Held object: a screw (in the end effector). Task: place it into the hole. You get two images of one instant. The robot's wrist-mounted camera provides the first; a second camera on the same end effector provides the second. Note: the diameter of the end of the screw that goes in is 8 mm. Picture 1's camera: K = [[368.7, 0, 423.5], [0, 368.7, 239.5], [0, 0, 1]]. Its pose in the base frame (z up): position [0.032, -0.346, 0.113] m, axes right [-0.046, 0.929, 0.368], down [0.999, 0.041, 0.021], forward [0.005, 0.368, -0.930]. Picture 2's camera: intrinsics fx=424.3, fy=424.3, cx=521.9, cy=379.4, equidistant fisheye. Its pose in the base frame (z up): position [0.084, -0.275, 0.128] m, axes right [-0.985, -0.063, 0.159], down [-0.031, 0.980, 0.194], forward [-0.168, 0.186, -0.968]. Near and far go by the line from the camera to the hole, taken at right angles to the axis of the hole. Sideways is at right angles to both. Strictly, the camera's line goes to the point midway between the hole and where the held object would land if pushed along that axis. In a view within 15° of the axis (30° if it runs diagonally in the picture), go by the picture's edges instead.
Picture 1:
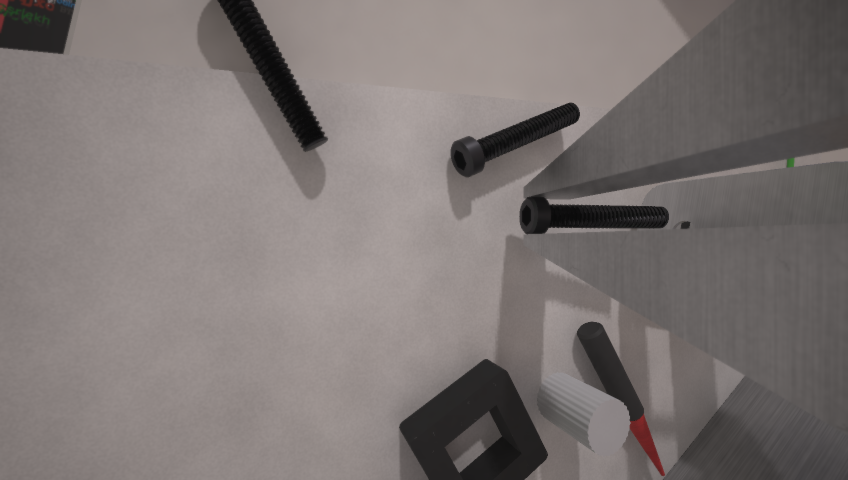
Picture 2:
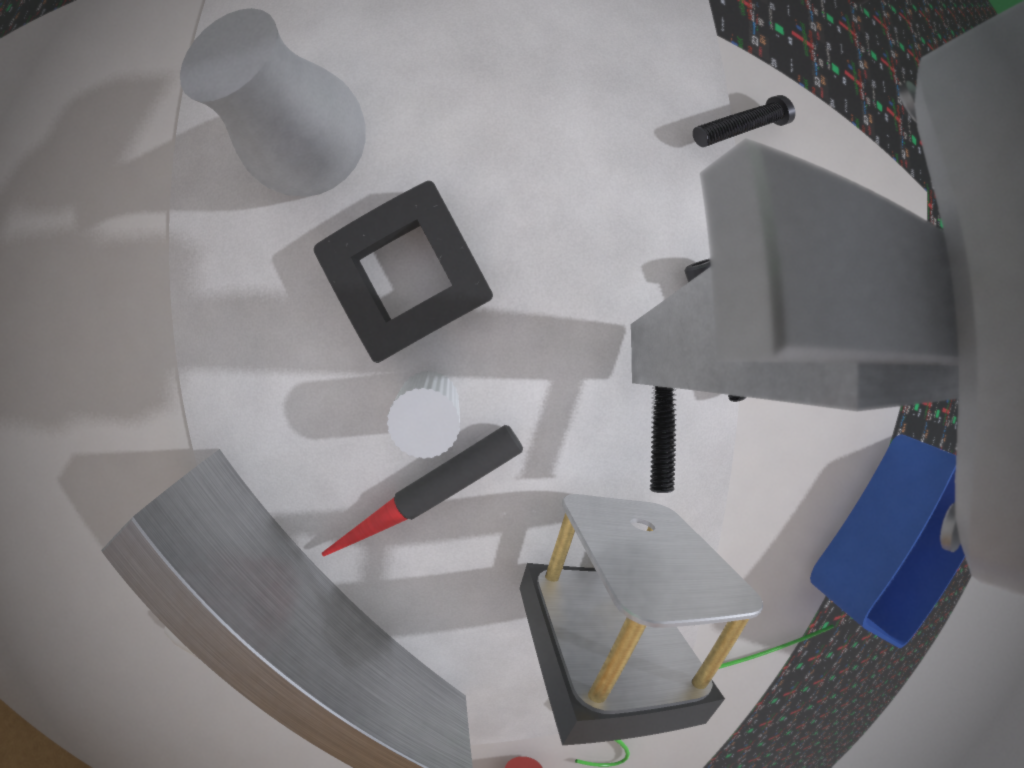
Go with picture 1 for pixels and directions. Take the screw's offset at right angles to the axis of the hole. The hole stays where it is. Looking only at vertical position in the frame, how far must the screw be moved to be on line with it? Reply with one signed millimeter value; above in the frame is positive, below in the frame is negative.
-2.2 mm
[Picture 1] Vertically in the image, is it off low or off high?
High
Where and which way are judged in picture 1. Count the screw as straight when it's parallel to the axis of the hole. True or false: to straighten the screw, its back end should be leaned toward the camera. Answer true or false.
true
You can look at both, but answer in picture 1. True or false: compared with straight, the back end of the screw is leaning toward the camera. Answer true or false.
false
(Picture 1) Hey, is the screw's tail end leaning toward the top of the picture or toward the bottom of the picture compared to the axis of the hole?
Down
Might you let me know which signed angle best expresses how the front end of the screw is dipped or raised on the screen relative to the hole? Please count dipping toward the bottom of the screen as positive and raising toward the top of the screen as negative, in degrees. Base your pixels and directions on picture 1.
-15°
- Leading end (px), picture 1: (660, 217)
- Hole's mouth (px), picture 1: (682, 231)
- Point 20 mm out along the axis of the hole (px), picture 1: (644, 218)
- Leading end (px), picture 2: (661, 490)
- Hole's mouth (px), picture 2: (642, 524)
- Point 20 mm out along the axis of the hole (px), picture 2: (663, 466)
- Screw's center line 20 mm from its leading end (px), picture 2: (663, 425)
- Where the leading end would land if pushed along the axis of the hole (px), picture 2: (649, 525)
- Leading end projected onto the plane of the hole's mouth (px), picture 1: (683, 225)
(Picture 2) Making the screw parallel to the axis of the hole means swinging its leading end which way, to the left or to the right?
Left
